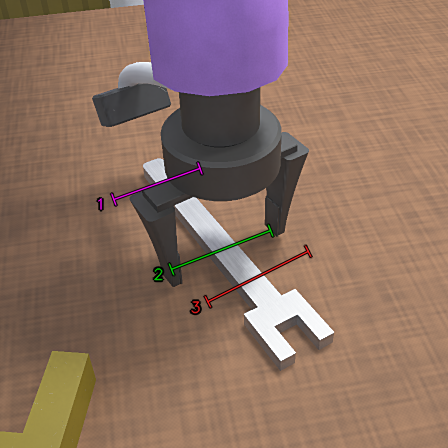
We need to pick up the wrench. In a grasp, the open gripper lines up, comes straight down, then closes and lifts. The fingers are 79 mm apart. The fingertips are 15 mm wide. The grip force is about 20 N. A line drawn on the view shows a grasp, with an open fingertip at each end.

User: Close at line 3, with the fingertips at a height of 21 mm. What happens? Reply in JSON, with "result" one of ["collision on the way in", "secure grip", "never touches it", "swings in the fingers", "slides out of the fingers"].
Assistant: {"result": "never touches it"}
